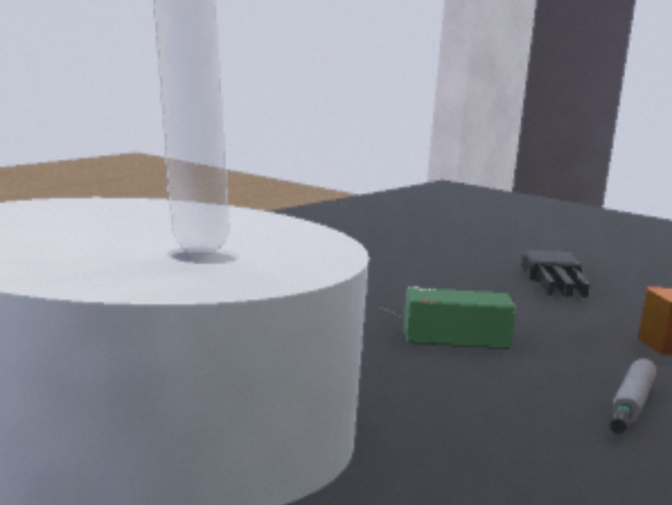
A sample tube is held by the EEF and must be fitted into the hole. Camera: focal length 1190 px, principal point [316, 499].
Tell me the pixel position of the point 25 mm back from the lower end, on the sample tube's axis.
[194, 143]
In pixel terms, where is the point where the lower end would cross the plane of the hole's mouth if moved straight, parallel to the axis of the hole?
[202, 255]
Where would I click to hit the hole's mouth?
[203, 255]
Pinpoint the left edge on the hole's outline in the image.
[170, 253]
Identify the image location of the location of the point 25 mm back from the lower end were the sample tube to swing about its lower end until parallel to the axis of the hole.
[205, 143]
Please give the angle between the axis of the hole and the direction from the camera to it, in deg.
77
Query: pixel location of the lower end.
[202, 254]
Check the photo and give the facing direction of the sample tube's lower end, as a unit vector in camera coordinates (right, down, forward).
[0.03, 0.91, 0.42]
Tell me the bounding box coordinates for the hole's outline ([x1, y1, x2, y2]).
[170, 247, 236, 263]
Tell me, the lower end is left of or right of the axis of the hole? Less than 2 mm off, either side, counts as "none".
none
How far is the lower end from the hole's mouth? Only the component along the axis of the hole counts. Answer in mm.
0 mm
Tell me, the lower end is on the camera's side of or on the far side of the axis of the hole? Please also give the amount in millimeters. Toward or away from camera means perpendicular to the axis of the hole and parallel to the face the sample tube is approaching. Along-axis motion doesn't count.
Hard to tell from this view: somewhere between 6 mm to the camera's side and 5 mm to the far side. I'd look again from closer, or from another side.
